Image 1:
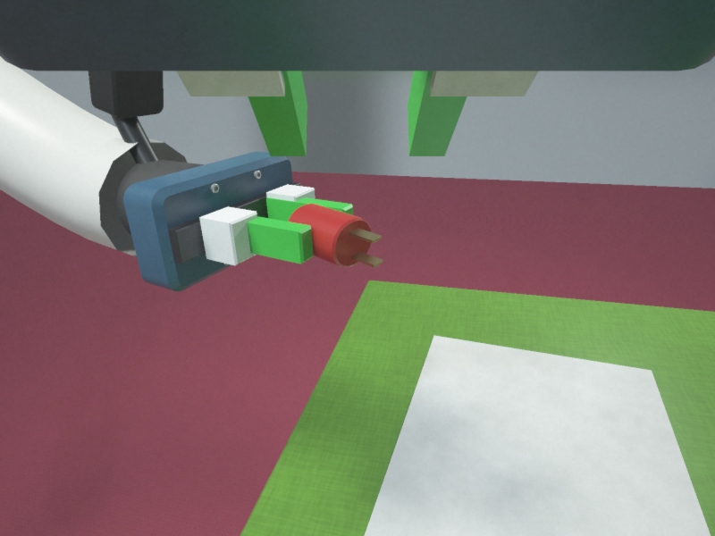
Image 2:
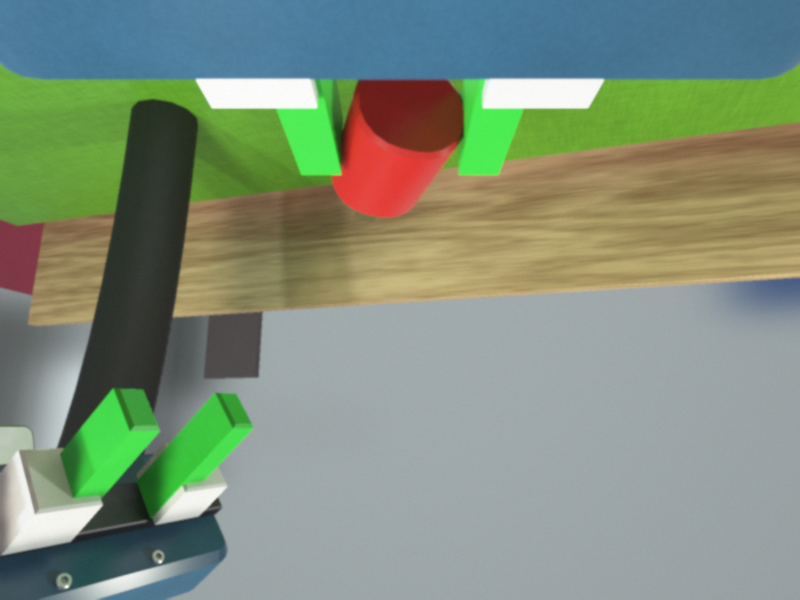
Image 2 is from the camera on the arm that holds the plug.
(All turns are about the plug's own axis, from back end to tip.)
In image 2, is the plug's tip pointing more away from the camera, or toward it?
away

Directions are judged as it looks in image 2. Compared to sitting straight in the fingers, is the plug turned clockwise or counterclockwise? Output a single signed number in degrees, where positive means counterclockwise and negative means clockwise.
-5.2
